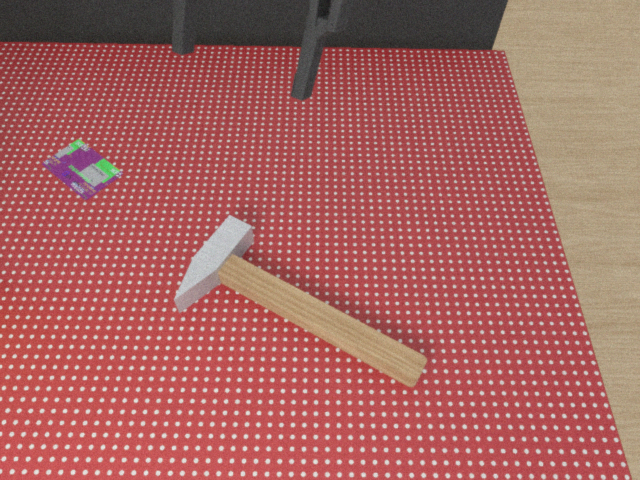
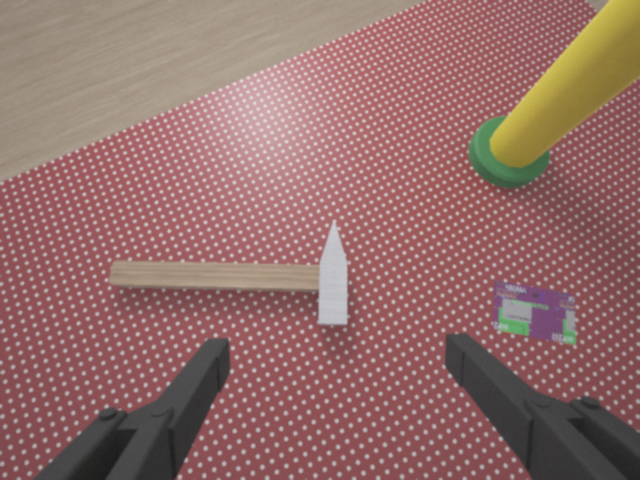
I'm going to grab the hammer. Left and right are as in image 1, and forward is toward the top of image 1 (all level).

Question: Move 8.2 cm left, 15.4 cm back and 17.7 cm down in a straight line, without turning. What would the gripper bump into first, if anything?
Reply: Nothing
